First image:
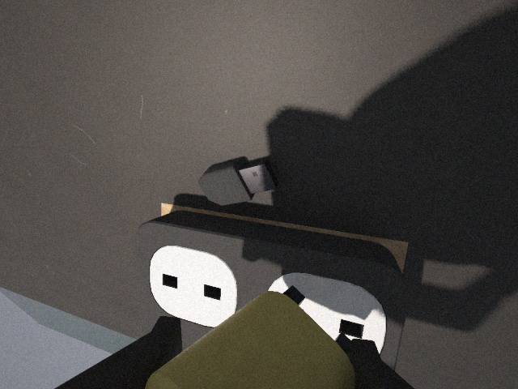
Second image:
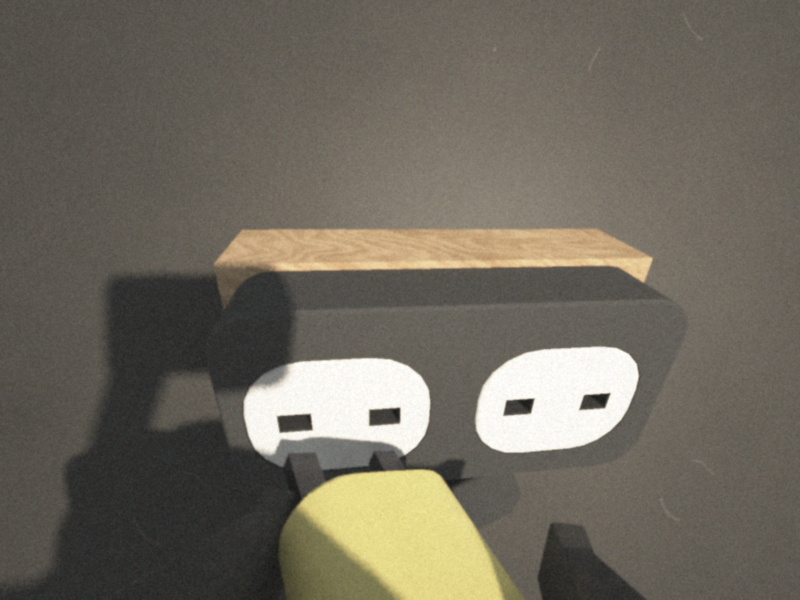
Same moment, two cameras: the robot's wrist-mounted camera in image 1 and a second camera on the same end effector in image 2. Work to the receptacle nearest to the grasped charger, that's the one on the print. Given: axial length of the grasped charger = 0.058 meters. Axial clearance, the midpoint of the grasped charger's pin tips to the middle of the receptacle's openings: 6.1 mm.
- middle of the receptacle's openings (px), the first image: [321, 320]
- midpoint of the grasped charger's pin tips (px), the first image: [320, 316]
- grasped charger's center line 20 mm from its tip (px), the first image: [292, 351]
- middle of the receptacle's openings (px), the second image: [340, 420]
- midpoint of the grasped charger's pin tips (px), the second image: [342, 456]
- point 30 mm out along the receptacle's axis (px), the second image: [336, 541]
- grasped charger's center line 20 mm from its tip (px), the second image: [374, 528]
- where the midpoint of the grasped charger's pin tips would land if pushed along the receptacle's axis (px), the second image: [343, 437]
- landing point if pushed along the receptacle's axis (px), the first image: [322, 306]

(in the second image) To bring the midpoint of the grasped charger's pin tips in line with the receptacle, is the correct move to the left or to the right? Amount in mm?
0.7 mm left

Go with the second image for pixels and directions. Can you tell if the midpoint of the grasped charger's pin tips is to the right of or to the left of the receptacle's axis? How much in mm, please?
0.7 mm right

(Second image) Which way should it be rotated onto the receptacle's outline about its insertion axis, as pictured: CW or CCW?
CCW

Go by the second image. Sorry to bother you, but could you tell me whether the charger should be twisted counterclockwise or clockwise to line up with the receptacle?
Counterclockwise

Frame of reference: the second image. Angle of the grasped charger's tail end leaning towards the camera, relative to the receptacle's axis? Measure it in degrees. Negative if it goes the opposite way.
3

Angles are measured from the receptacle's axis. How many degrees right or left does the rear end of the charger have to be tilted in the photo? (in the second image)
19° left.

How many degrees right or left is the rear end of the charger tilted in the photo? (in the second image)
19° right.

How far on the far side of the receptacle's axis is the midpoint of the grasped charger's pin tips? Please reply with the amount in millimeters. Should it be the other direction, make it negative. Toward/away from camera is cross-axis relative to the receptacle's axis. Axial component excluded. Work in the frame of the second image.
6.1

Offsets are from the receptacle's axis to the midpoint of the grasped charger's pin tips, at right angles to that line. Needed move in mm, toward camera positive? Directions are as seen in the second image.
6.1 mm

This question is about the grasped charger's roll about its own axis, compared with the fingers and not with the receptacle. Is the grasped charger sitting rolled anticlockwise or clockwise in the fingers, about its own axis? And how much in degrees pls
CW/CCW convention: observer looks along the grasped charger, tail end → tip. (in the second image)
23 degrees clockwise
